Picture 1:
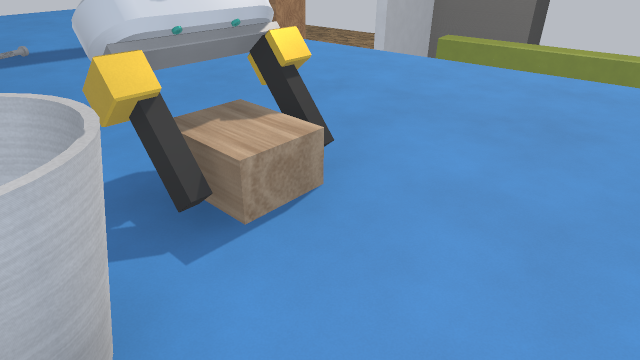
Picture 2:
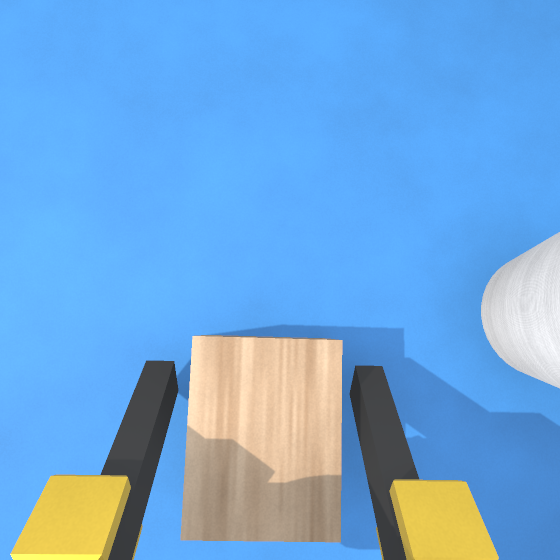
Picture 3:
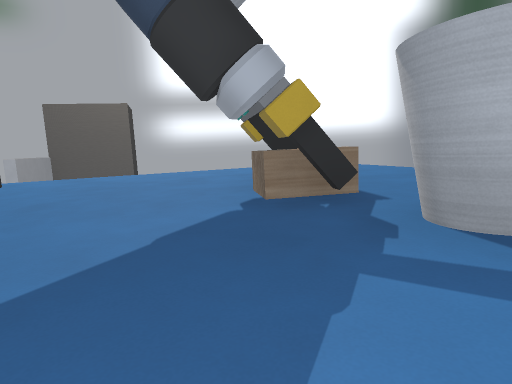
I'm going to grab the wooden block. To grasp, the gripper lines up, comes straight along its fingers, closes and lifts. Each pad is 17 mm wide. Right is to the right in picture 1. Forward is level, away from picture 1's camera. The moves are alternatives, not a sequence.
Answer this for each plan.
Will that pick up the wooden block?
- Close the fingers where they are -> Yes.
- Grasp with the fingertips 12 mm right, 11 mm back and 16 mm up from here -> Yes.
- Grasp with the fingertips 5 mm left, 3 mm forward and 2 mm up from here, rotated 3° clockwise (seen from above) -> Yes.
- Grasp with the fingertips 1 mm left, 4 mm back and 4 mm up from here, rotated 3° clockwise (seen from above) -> Yes.
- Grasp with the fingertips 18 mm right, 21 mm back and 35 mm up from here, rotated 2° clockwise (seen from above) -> No.
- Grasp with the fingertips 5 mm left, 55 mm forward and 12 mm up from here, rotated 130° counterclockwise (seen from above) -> No.
